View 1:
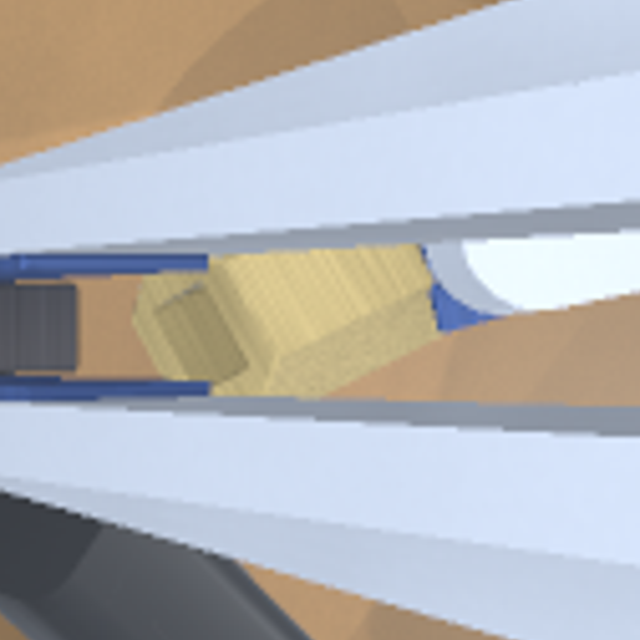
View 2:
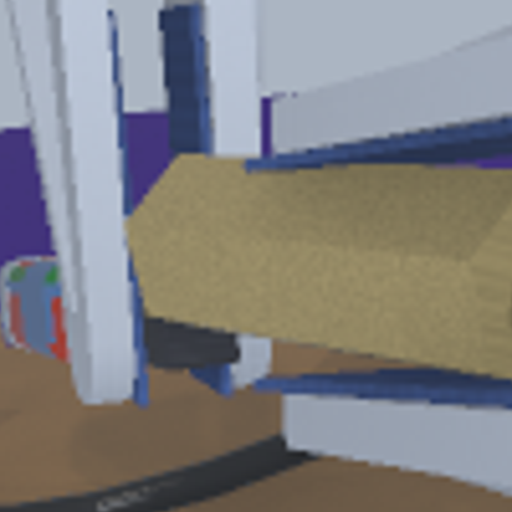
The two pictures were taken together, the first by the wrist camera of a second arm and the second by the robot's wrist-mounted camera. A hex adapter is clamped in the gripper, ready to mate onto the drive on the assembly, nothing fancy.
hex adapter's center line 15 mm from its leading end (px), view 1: (355, 264)
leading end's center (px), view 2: (199, 243)
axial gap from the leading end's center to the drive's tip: 6.8 mm
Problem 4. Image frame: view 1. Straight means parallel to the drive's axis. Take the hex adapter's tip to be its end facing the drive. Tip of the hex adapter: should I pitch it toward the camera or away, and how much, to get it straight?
Away, 6°
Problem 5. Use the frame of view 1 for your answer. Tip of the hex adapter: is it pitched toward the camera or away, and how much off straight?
Toward, 6°
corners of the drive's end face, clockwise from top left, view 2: (164, 299), (229, 292), (236, 358), (171, 365)
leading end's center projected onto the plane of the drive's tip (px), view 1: (112, 340)
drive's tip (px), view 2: (200, 328)
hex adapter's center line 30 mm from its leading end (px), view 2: (452, 271)
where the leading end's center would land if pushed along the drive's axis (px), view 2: (180, 243)
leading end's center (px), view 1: (199, 338)
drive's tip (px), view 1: (59, 327)
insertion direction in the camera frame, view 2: [-0.20, -0.03, 0.98]
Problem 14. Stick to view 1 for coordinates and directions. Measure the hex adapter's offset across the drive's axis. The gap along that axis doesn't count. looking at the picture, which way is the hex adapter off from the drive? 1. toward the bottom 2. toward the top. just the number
1
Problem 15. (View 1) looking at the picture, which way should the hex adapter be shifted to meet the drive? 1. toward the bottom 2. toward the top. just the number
2
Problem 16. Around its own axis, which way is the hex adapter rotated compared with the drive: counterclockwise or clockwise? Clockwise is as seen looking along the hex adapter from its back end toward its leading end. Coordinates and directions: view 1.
clockwise
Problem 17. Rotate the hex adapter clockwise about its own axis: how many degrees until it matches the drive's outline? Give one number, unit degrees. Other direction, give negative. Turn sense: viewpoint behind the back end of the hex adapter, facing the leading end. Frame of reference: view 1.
-18
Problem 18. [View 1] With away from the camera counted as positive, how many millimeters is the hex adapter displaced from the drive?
-7.0 mm
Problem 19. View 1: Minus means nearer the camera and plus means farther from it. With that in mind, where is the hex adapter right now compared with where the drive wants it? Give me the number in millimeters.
-7.0 mm
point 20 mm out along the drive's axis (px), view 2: (263, 339)
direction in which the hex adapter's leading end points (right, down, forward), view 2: [-0.53, -0.09, 0.84]
